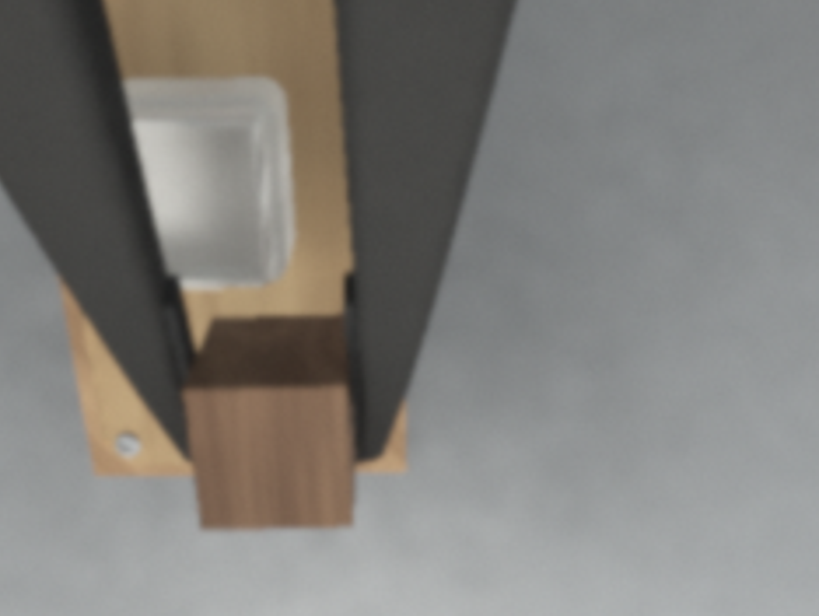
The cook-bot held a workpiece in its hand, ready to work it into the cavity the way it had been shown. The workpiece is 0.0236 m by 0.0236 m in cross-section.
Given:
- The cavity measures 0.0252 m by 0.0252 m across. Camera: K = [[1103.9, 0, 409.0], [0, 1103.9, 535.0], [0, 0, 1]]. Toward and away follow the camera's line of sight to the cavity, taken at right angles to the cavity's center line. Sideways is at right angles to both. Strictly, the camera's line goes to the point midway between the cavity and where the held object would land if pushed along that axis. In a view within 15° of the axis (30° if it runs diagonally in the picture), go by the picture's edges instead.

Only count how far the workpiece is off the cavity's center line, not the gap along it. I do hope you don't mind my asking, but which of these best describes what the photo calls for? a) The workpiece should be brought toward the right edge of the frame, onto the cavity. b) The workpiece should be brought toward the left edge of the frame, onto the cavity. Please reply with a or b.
b

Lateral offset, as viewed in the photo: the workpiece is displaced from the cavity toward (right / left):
Right

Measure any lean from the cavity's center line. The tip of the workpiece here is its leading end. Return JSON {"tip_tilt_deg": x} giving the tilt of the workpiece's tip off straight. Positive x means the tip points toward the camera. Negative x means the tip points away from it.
{"tip_tilt_deg": -1.6}

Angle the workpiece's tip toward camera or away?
toward

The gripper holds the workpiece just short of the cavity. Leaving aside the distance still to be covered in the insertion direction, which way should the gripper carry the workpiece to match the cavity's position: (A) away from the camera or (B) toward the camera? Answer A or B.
B

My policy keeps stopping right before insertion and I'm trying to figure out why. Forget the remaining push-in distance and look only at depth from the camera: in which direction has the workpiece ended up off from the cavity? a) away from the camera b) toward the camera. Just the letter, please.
a
